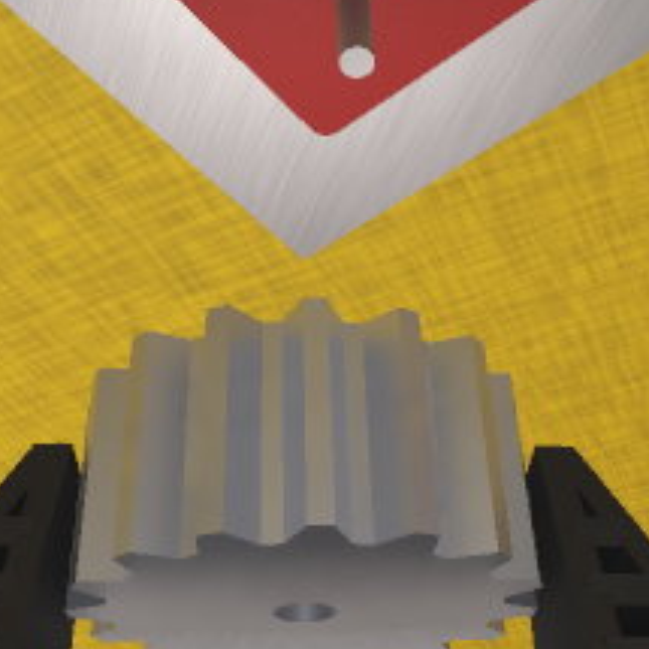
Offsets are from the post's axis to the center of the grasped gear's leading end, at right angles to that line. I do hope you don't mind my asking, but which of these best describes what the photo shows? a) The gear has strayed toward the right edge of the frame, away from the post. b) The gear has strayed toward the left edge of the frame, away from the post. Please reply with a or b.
b
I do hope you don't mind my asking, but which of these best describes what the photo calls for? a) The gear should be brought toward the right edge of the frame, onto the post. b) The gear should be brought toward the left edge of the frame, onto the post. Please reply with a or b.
a
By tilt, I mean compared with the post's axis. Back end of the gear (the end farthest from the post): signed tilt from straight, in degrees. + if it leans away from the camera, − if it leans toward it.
9.5°
